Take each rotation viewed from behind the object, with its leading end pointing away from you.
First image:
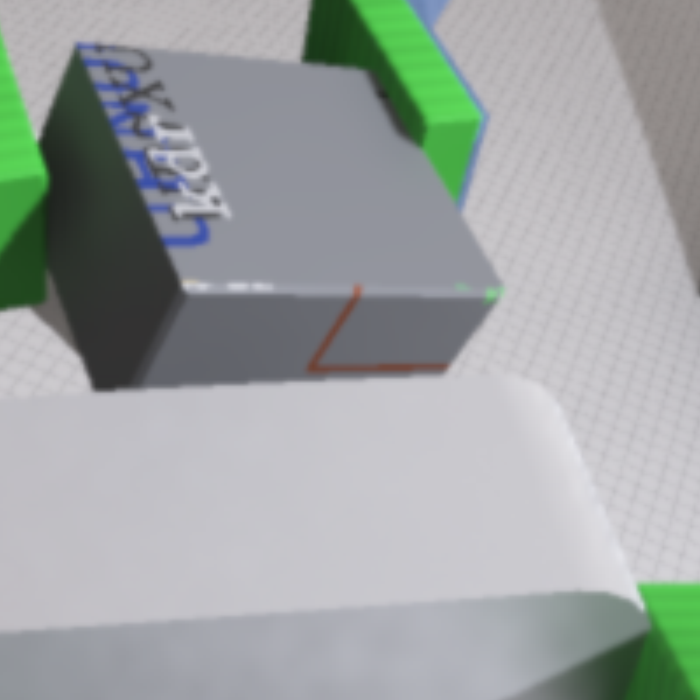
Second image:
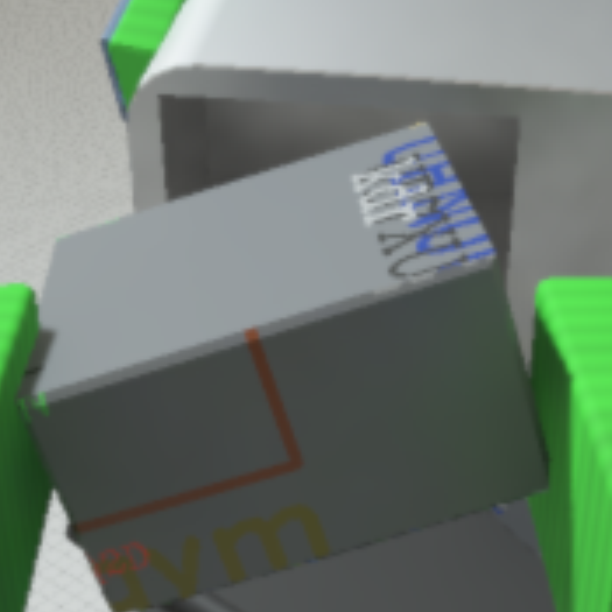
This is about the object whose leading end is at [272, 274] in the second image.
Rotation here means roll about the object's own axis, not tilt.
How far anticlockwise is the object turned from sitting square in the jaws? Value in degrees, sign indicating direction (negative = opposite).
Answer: 17

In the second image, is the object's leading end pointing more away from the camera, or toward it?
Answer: Away

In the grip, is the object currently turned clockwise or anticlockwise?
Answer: Anticlockwise
